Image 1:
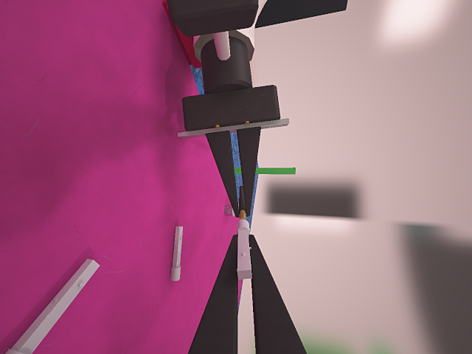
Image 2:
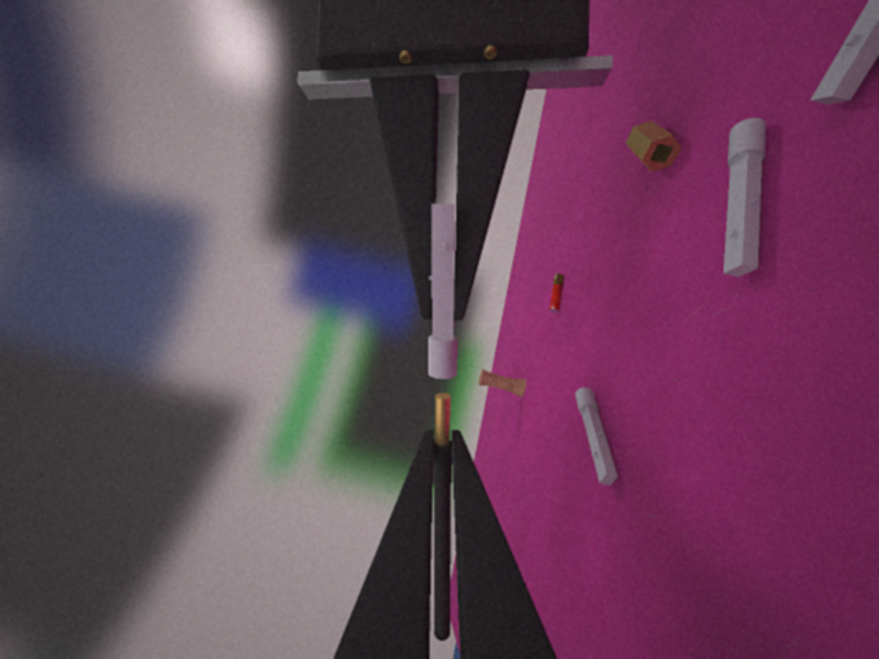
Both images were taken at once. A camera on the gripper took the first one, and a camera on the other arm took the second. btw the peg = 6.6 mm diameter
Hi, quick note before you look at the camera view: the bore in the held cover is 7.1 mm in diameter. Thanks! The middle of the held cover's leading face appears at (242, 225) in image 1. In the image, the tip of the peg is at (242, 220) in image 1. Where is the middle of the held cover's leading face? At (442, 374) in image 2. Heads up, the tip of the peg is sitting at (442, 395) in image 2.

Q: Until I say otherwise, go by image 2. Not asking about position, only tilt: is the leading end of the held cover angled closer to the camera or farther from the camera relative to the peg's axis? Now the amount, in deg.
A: 0.0°
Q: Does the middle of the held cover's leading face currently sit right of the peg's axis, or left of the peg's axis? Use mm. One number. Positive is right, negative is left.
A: 0
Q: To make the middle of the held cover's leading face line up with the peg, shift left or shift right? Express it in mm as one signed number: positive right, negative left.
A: 0
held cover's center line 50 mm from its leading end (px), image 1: (244, 255)
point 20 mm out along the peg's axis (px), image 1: (243, 229)
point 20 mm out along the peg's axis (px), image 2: (442, 351)
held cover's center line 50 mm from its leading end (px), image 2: (443, 255)
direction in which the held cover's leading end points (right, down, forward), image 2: [0.00, 0.98, 0.22]
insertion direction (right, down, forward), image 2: [0.00, 0.98, 0.22]
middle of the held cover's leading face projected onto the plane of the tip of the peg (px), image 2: (442, 395)
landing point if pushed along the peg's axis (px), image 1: (242, 220)
